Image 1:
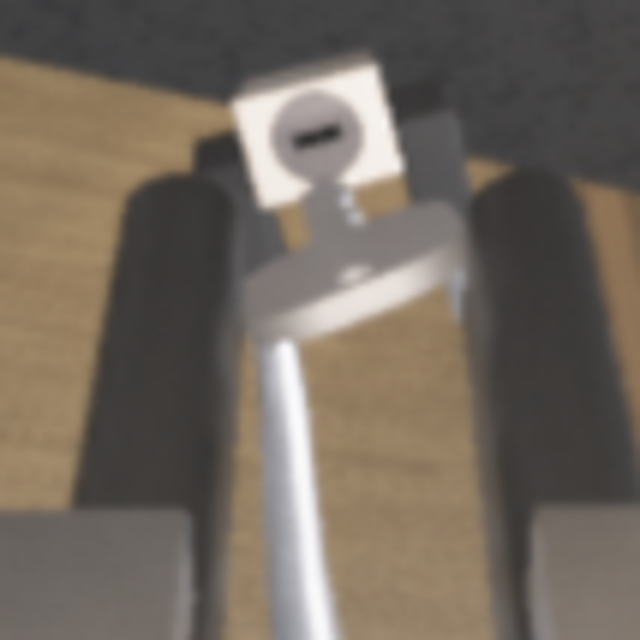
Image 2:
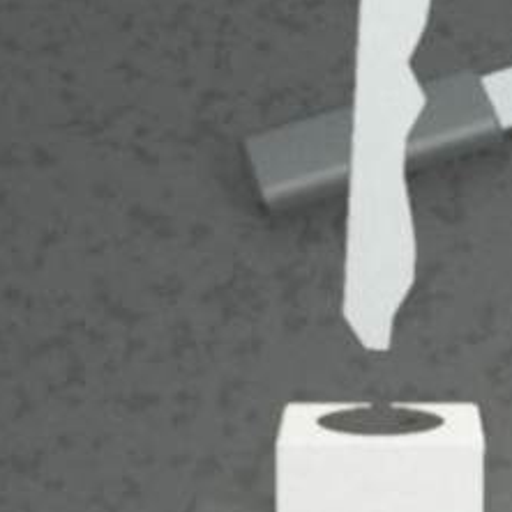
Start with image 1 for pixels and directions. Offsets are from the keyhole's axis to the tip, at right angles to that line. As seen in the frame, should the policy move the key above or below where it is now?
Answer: Above

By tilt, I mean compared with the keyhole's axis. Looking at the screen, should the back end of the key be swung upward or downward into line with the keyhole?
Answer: upward

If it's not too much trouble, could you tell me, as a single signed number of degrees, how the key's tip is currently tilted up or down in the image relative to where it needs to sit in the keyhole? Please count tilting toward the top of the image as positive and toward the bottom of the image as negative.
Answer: +3°

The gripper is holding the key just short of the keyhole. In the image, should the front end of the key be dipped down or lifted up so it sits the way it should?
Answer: down

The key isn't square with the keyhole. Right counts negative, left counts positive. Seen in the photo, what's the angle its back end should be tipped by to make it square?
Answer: 4°

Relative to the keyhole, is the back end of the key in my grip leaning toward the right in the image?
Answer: Yes

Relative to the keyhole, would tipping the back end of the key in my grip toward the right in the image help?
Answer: No

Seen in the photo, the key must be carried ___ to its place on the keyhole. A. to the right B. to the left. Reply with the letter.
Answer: B

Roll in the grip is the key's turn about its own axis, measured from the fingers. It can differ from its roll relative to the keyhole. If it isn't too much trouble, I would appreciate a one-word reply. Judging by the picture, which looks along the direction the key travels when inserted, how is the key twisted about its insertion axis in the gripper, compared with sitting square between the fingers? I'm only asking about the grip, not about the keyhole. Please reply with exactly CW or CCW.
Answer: CCW

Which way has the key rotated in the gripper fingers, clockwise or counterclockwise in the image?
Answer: Counterclockwise

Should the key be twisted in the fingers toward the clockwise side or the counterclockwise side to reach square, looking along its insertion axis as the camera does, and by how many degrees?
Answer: the clockwise side, 21 degrees
